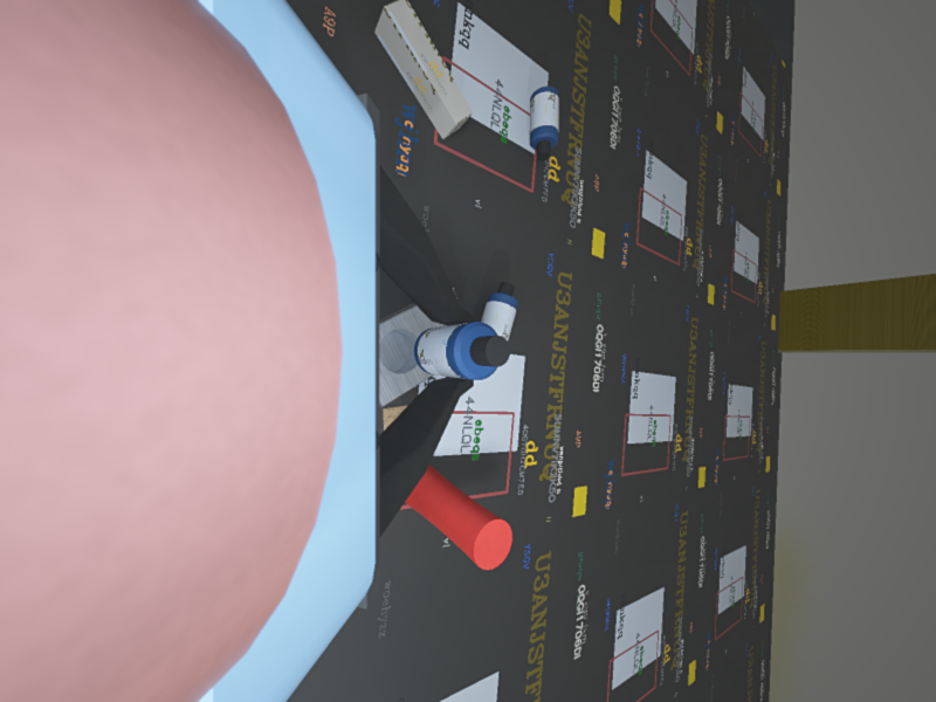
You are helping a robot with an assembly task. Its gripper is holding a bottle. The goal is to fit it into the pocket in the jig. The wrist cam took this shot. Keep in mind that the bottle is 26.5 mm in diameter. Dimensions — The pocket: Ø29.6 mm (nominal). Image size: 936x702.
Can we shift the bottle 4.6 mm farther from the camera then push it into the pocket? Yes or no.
No. That move goes the wrong way. Shift the bottle 4.6 mm closer to the camera. Then slide it straight in.

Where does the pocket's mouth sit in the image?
[401, 351]

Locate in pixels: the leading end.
[434, 351]

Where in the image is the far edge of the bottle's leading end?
[451, 351]

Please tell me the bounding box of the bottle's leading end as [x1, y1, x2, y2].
[415, 331, 451, 370]

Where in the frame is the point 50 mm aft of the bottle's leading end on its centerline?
[486, 351]

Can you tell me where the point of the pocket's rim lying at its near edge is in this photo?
[378, 351]

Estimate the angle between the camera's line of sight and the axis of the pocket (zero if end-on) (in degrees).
22°

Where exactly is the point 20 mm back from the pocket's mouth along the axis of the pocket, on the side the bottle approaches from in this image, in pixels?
[413, 351]

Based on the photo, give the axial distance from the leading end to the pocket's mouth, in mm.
38.6 mm

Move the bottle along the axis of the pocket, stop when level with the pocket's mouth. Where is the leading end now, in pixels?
[407, 351]
